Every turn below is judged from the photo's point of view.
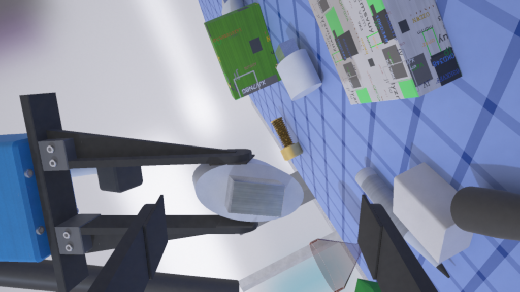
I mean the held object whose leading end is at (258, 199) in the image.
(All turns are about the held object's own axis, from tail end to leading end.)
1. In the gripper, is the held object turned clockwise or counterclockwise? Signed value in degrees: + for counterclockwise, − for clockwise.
-14
